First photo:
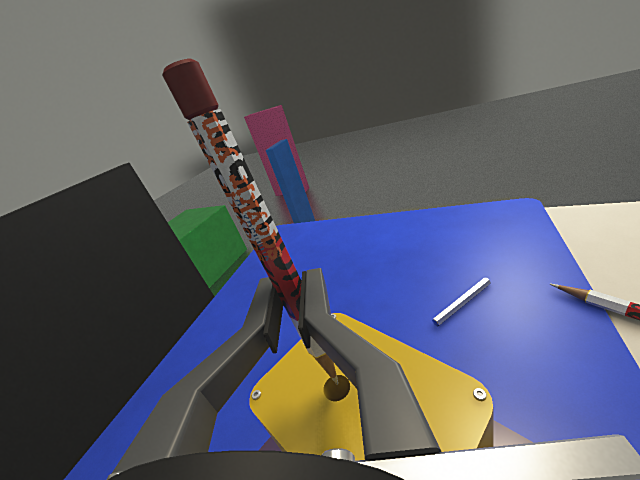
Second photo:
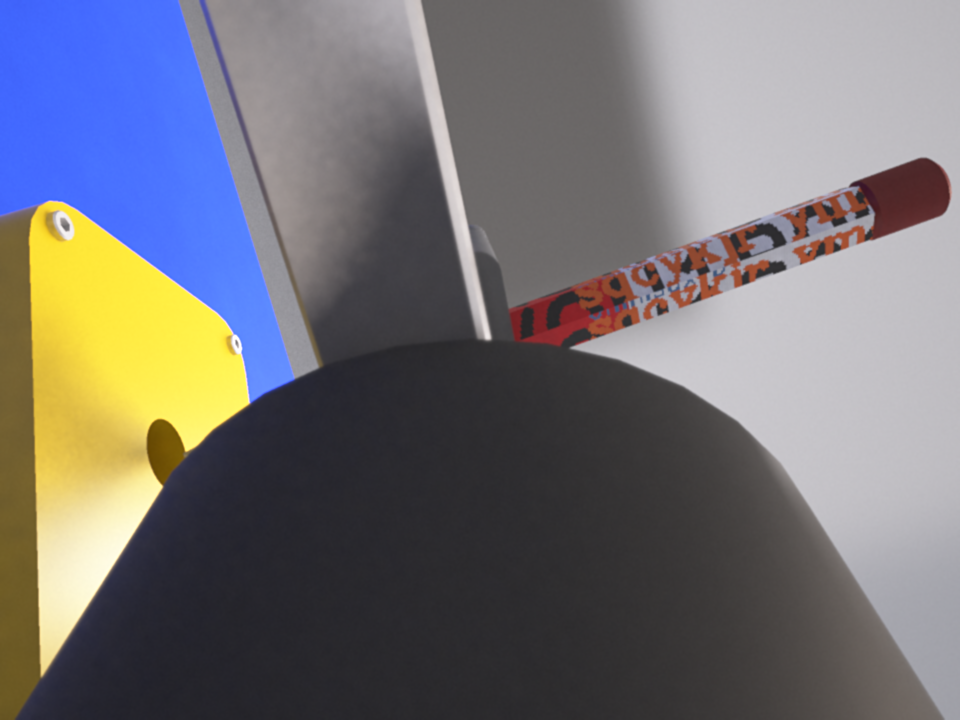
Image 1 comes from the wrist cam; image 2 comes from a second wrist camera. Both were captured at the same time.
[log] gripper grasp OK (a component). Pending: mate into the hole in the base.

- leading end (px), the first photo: (337, 383)
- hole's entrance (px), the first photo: (336, 387)
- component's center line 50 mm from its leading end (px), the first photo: (292, 293)
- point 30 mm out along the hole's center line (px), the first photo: (316, 342)
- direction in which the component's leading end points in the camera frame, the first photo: [0.34, 0.84, 0.41]
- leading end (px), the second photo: (185, 455)
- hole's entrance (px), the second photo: (167, 454)
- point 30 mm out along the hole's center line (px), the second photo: (346, 408)
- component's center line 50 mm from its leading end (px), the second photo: (478, 349)
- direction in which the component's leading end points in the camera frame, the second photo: [-0.94, 0.34, 0.03]
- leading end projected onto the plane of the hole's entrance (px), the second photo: (171, 459)
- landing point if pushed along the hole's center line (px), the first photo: (338, 386)
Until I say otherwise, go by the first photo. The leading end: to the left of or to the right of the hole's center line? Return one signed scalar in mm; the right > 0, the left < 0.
1
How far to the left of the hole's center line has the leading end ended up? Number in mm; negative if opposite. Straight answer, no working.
-1
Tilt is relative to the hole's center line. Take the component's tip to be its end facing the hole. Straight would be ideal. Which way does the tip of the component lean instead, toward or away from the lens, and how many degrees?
Toward the lens, 5.2°
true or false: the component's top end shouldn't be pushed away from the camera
true
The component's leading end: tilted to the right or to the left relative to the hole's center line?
right
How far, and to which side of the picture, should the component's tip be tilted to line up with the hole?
1.8° to the left
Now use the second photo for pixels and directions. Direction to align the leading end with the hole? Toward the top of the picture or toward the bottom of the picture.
up
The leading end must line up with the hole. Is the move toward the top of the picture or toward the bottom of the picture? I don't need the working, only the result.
up
